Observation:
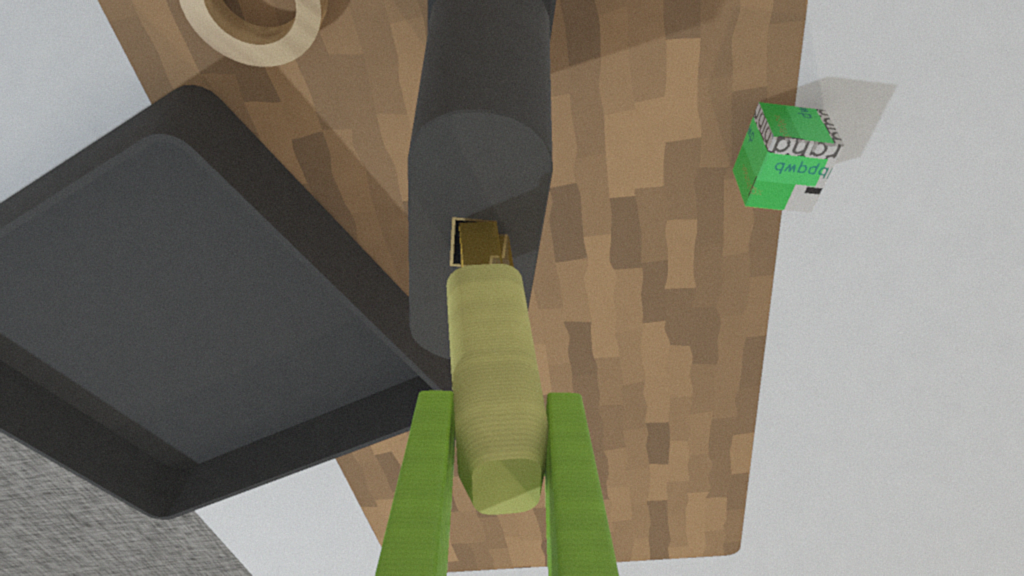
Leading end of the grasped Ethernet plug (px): [478, 247]
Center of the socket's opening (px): [472, 243]
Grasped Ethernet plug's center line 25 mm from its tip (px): [489, 341]
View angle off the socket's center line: 46.6°
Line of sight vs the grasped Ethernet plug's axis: 36.6°
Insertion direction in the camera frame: [0.02, -0.76, 0.65]
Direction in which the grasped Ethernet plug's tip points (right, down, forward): [-0.10, -0.63, 0.77]
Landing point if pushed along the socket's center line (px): [478, 241]
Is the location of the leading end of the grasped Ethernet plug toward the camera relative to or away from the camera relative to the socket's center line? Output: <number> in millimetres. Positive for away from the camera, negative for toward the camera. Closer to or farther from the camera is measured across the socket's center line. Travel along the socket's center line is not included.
-1
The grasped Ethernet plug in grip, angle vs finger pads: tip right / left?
Left
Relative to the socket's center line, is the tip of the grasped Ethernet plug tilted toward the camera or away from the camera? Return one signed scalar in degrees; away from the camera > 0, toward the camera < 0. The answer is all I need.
10.8
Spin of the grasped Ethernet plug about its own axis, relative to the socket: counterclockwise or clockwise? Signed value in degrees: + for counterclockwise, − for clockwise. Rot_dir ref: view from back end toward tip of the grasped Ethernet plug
4.3
